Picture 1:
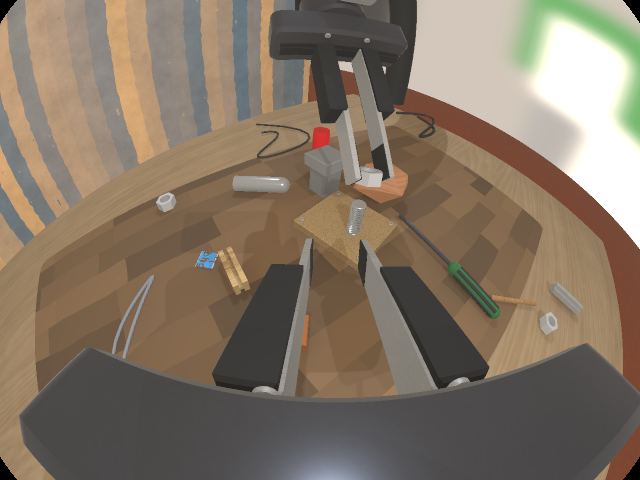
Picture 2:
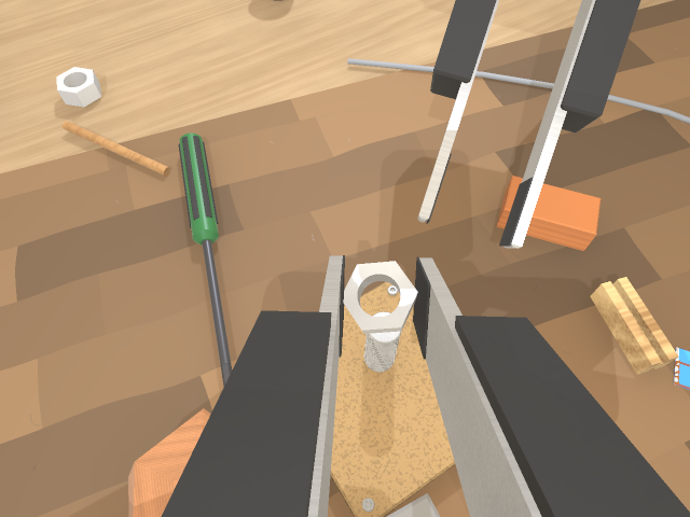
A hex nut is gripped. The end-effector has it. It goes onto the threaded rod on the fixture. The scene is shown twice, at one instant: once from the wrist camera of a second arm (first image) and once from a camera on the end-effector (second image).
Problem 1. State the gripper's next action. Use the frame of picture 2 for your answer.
Swing the hex nut's upper end 4° right and 18° farther from the camera, pivoting on its leading end. Shift the hex nut 2.4 mm right. Then slide it straight on.
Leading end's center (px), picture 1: (366, 183)
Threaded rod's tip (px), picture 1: (359, 203)
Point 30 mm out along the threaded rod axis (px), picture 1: (366, 171)
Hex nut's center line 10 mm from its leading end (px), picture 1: (369, 170)
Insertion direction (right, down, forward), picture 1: [-0.07, 0.66, 0.75]
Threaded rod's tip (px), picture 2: (384, 326)
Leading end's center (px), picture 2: (380, 300)
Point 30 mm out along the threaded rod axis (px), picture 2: (391, 284)
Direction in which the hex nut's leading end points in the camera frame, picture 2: [0.11, 0.24, 0.96]
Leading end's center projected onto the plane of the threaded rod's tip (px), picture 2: (377, 326)
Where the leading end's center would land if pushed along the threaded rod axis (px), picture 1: (362, 203)
